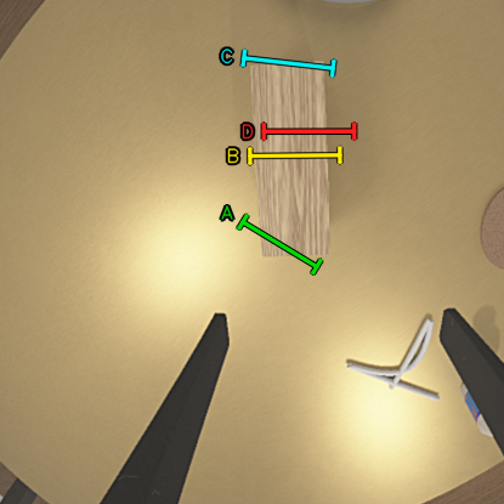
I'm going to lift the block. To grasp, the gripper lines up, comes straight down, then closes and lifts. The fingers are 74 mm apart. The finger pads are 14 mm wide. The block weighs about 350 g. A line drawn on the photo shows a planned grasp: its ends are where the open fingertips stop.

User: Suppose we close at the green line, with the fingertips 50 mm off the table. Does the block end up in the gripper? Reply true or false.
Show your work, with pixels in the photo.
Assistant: Open fingertips: [242, 222] and [316, 266]
Way in: clear.
The fingers overlap it by 27 mm from their tips.
They meet a corner or a slope.
That's too steep for friction to hold.
Answer: false
